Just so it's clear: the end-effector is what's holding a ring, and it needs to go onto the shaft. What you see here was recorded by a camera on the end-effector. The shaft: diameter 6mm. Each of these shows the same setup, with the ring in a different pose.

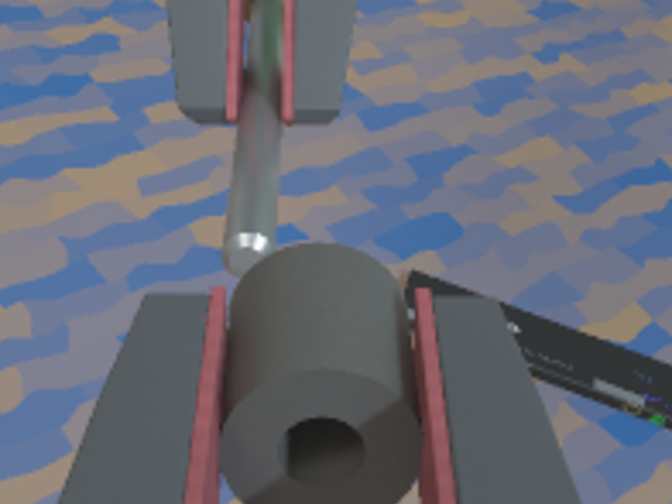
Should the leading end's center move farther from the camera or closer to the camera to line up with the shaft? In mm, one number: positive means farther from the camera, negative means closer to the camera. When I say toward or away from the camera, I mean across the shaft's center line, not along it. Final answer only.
3

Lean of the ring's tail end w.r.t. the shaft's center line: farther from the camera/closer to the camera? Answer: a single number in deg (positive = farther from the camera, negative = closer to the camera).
2

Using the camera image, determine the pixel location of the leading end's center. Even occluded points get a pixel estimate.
[317, 315]

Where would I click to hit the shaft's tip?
[247, 262]

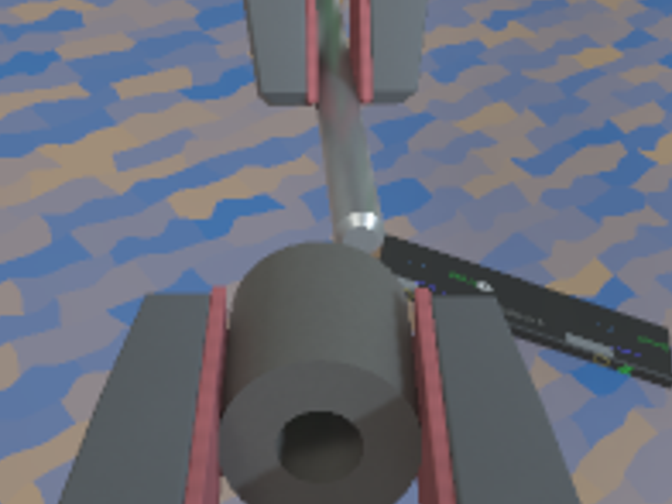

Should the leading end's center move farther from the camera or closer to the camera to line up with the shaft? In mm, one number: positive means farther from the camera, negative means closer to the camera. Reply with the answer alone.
5

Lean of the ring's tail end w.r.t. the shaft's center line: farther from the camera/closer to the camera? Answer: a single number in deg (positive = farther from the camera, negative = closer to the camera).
-2

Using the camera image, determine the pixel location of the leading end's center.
[320, 317]

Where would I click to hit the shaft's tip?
[360, 240]

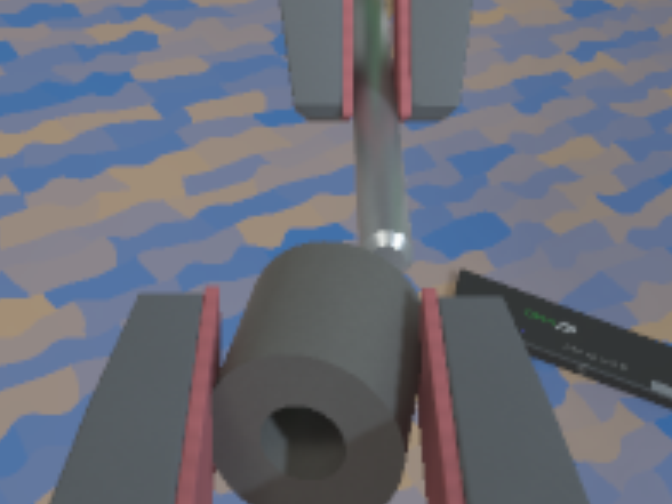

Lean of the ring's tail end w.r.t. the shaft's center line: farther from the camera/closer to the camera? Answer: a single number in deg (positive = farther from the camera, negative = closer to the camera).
-1

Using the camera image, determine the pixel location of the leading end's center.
[338, 318]

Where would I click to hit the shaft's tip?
[386, 261]

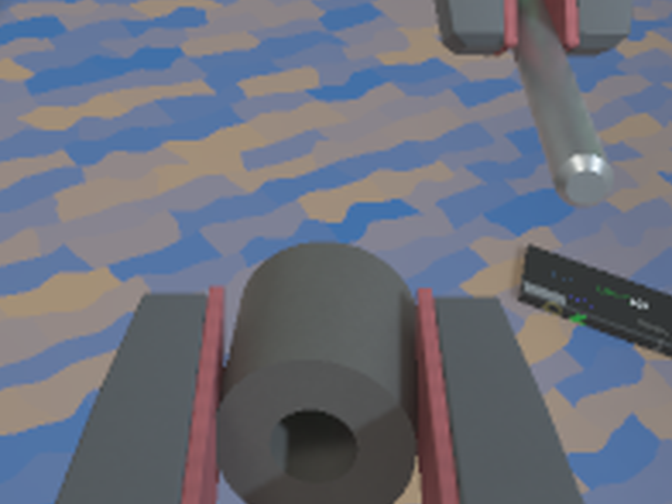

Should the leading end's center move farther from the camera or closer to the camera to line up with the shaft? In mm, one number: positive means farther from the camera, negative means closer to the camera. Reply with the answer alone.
-9

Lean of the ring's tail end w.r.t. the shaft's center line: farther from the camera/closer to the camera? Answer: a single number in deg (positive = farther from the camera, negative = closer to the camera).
-1

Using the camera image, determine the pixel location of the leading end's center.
[328, 317]

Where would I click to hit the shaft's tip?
[586, 187]

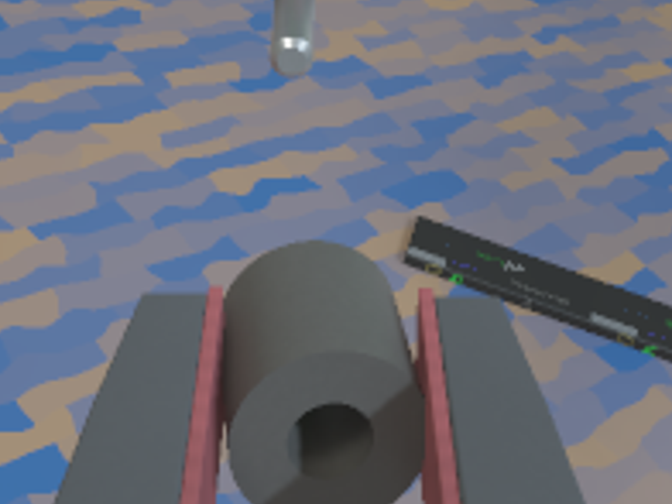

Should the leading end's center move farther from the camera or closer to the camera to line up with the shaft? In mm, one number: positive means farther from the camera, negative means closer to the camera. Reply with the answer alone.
-7

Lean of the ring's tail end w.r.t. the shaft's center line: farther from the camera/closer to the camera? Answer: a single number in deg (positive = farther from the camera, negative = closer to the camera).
-1

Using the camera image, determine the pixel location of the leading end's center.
[307, 319]

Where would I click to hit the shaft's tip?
[291, 61]
